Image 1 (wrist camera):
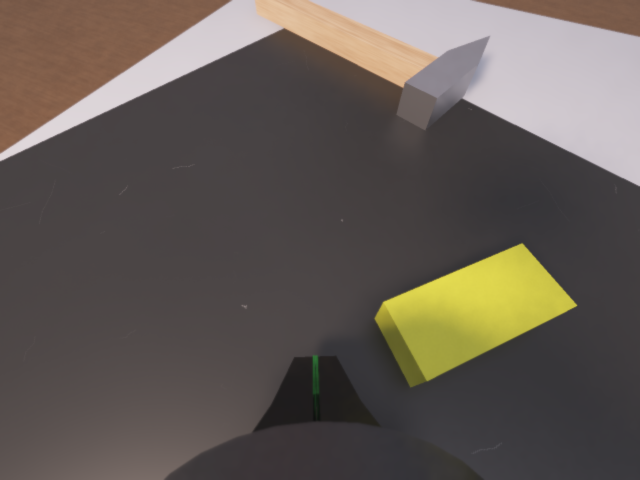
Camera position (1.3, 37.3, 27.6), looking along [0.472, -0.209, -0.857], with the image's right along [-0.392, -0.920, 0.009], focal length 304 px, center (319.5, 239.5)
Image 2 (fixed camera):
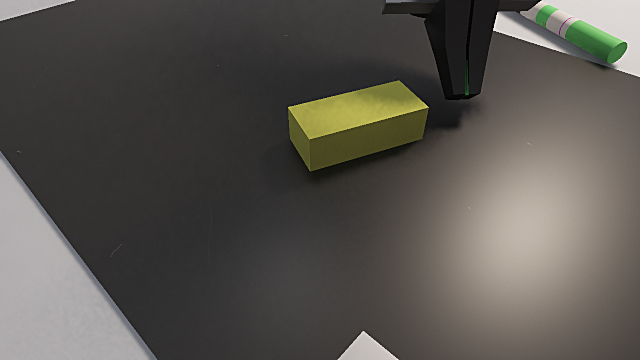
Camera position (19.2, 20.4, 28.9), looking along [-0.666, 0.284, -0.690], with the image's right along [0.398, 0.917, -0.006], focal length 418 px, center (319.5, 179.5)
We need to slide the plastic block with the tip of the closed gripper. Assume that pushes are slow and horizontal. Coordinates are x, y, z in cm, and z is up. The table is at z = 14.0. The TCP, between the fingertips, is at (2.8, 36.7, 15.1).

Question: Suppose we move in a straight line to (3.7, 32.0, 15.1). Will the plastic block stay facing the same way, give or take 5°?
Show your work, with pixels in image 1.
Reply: The push goes from (315, 373) to (410, 306).
In image 1, it goes mostly right.
The center of mass is at (468, 312).
The push's line passes above the center of mass.
Pushing right, above the center of mass, turns it clockwise.
Answer: No.

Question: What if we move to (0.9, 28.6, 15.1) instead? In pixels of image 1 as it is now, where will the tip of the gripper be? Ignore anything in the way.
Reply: (518, 337)

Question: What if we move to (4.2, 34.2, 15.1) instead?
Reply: (357, 315)

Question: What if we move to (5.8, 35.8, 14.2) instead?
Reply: (309, 302)

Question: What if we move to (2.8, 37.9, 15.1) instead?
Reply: (285, 386)

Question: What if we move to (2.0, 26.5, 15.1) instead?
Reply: (539, 294)

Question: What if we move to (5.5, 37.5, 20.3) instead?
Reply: (247, 261)
